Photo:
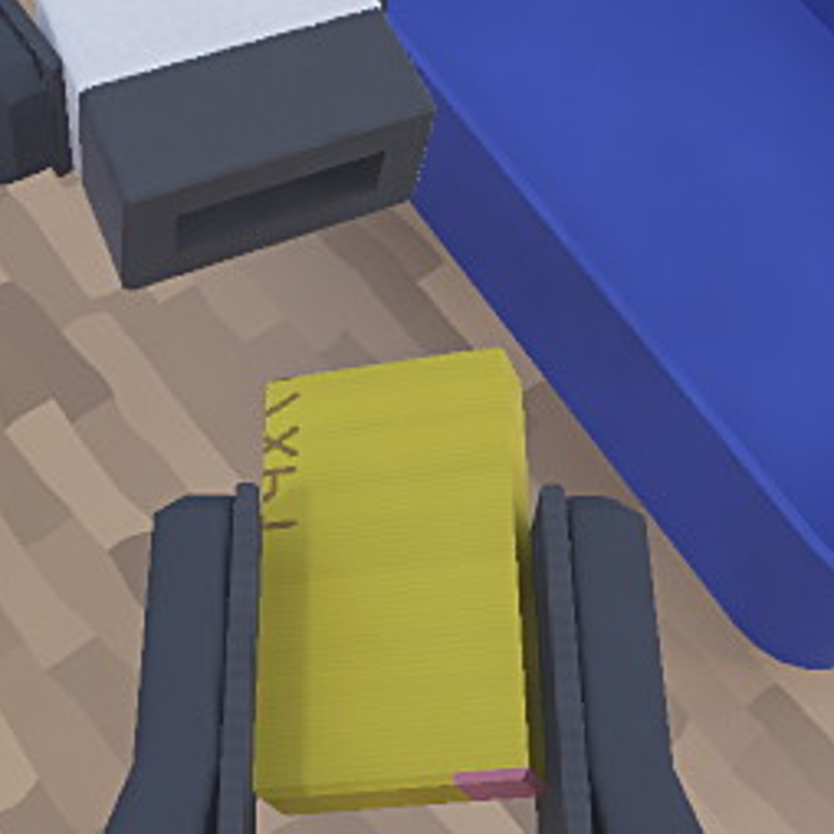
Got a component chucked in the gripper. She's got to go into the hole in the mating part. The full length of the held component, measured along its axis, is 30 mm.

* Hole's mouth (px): (280, 202)
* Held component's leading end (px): (393, 376)
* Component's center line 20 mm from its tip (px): (397, 640)
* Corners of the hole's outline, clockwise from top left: (176, 216), (385, 150), (376, 189), (174, 254)
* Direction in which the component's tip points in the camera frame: [0.00, -0.78, 0.62]
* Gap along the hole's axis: 21.3 mm
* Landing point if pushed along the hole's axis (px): (287, 156)
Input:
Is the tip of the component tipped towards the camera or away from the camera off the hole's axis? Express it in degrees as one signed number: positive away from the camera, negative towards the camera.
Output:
9
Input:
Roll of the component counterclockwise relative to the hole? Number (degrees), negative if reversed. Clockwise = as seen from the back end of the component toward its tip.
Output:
24
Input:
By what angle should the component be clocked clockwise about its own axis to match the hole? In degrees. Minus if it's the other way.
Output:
24
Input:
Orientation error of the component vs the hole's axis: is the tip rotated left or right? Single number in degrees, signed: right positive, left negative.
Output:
23
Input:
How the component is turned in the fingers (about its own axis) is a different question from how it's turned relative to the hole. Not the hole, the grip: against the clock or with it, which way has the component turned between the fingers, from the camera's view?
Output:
against
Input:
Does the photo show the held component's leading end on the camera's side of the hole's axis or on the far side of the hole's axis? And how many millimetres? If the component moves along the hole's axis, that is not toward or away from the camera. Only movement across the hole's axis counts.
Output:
7.0 mm to the camera's side
